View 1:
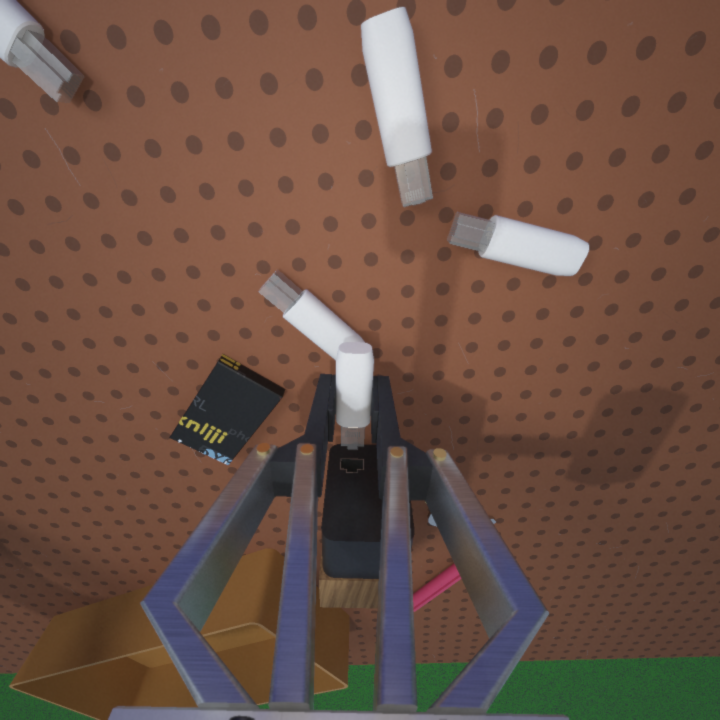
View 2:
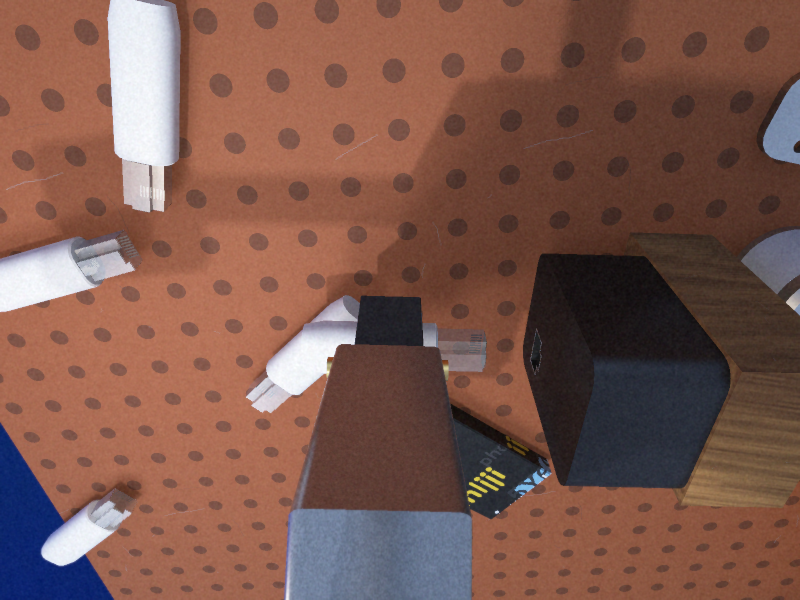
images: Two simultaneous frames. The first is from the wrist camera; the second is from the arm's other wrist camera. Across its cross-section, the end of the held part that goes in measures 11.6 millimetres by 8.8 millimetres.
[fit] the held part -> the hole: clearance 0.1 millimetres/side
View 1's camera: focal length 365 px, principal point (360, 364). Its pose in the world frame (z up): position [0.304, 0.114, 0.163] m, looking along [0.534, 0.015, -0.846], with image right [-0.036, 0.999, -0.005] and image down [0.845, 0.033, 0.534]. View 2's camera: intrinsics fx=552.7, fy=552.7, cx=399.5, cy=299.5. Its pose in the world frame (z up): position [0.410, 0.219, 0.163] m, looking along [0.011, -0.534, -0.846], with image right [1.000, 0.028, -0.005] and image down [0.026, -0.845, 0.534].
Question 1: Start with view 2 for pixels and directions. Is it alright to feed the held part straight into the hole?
Yes. It's lined up and straight, so slide it straight in.
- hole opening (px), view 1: (352, 464)
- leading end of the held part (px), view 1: (352, 442)
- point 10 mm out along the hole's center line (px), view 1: (352, 450)
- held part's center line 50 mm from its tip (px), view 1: (354, 359)
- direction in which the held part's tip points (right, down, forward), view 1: [-0.03, 0.85, 0.53]
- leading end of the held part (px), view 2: (483, 350)
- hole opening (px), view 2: (535, 351)
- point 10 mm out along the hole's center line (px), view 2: (504, 350)
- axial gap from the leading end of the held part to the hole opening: 16.4 mm
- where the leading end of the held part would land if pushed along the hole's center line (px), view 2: (535, 352)
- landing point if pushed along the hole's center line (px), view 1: (351, 464)
